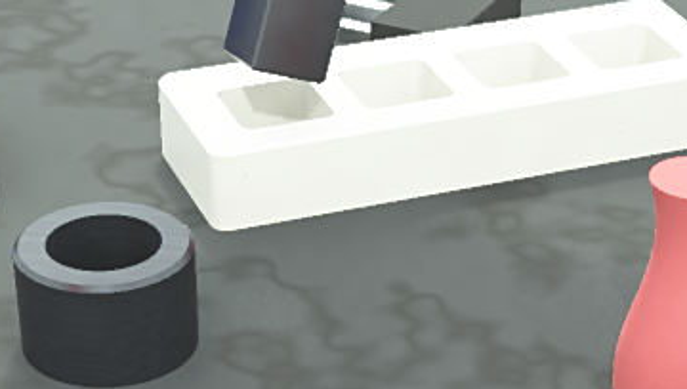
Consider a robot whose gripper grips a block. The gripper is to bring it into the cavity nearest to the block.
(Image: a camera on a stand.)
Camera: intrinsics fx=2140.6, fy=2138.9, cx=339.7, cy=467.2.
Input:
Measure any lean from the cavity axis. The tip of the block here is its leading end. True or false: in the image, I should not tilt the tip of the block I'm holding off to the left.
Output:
True

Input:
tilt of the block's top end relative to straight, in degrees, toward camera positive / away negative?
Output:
-15.9°
